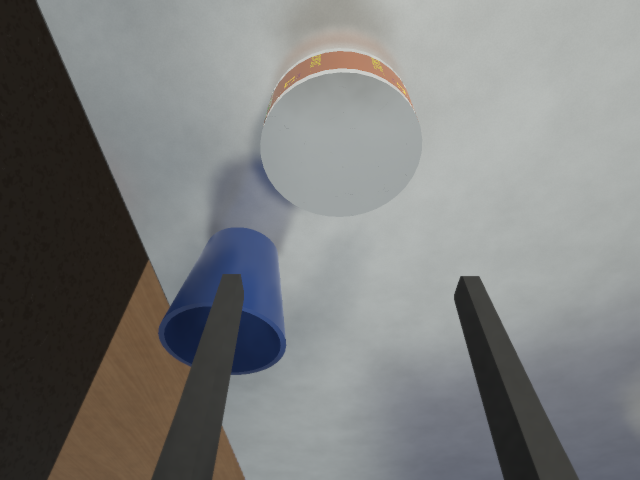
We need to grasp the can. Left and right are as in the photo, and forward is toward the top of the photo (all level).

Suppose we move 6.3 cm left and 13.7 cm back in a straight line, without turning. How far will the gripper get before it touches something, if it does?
All the way
